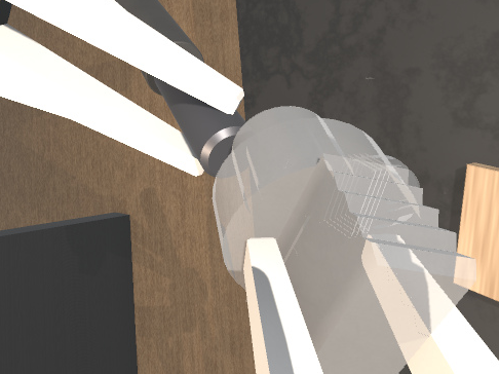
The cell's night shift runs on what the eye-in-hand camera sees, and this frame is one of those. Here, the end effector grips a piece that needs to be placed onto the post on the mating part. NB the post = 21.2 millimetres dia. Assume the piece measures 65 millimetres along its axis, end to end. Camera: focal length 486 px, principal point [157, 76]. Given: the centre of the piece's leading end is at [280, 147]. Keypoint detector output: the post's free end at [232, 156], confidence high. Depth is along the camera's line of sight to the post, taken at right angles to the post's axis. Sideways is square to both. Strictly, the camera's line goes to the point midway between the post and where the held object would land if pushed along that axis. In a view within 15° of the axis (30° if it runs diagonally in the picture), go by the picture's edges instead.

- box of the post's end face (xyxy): [208, 134, 256, 177]
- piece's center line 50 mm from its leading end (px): [339, 285]
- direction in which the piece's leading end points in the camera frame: [-0.04, -0.49, 0.87]
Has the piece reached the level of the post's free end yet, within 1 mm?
no
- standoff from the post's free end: 10.5 mm
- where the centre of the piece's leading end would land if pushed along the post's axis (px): [265, 128]
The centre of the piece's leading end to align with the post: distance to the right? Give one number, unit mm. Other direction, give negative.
-14.2
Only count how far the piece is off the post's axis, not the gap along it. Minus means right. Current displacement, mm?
-14.2 mm
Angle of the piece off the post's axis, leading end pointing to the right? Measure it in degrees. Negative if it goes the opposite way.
11
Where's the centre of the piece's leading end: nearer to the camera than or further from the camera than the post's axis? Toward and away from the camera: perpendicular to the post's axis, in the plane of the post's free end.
nearer
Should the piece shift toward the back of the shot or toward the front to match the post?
Toward the back
